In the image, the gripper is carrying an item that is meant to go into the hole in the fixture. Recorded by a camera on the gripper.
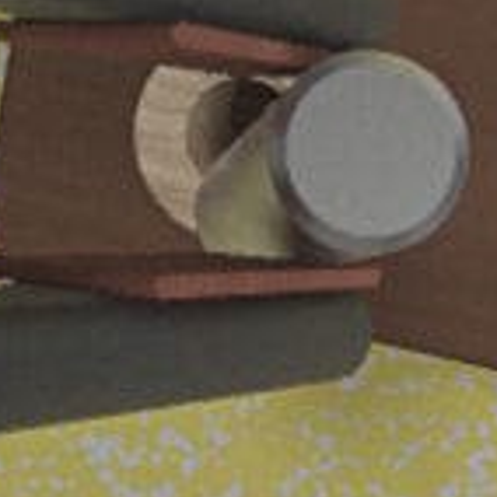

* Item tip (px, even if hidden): [261, 211]
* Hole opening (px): [239, 136]
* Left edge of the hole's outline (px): [182, 136]
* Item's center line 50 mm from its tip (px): [354, 160]
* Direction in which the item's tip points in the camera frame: [-0.16, -0.01, 0.99]
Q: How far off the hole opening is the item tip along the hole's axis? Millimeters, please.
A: Can't tell exactly from nearly end-on: probably 14 to 34 mm. A look from the side would settle it.
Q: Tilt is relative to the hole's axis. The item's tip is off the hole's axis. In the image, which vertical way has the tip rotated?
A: Down
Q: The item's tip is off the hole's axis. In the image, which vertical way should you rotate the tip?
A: Up
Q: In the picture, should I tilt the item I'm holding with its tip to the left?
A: No
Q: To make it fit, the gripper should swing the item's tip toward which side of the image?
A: Right
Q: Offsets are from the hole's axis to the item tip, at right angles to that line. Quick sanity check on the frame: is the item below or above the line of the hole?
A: Below
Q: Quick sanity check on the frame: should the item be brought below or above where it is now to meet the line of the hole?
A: Above
